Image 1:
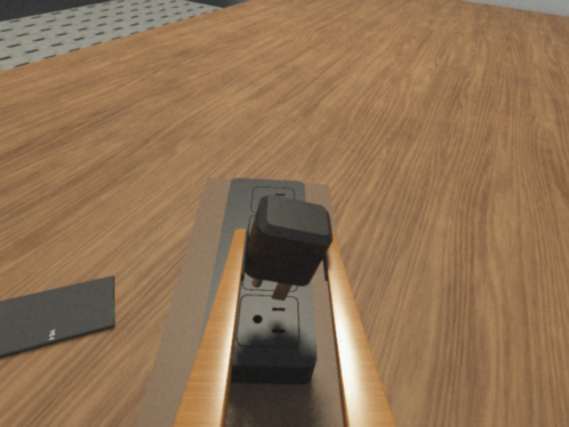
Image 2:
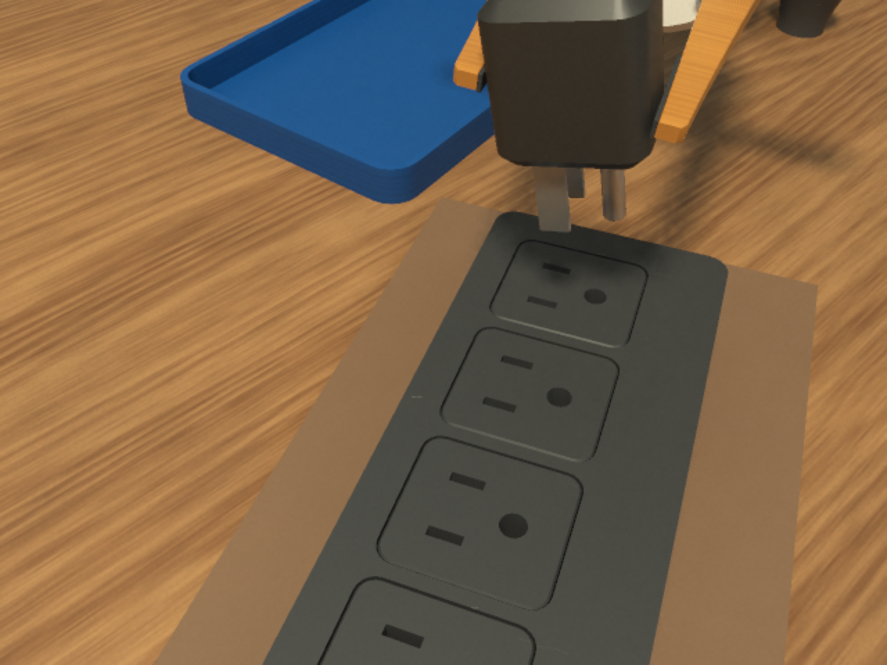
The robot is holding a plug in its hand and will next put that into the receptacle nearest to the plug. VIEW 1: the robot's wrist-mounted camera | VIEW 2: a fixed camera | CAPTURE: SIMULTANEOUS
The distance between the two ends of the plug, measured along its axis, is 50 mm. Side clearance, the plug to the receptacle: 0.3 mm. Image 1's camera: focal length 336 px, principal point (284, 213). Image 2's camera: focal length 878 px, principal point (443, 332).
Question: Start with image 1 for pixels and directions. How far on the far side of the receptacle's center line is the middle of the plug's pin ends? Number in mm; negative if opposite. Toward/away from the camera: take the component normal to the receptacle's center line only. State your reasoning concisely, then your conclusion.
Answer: Image 1: tip at (268, 286), receptacle at (268, 319)
Image 2: tip at (587, 214), receptacle at (570, 290)
Let g be the gap along the axis, d the offset away from image 1's camera, and s the offset to the right in image 1
s ≈ -1.4 mm
In image 1 it looks 15.5 mm out along the axis: 0.5 g + 0.86 d + 0.01 s = 15.5
In image 2 it looks 16.3 mm out along the axis: 0.75 g - 0.66 d + 0.1 s = 16.3
Solving: g = 25.0 mm, d = 3.5 mm
Answer: 3.5
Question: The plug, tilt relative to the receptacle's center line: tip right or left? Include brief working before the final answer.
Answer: Tip at (268, 286)
30 mm back along its center line: (284, 246)
If it were straight, that would be at (270, 244)
The difference has a component of 14.3 px right
At about 2.33 px/mm, that's 14.3 / 2.33 = 6.1 mm
Its top leans asin(6.1 / 30) = 12° that way, so its tip points left
Answer: left
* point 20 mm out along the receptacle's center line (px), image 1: (270, 298)
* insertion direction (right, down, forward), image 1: [-0.07, 0.74, 0.67]
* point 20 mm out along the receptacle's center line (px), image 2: (581, 222)
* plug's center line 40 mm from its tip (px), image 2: (572, 31)
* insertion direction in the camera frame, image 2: [-0.02, 0.71, 0.71]
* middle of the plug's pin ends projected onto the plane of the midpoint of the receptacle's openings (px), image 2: (572, 300)
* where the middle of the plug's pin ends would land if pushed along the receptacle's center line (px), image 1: (266, 313)
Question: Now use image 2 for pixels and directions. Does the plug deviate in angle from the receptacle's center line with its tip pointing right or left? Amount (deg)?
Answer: right, 12°
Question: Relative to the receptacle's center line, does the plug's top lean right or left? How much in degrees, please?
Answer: left, 12°
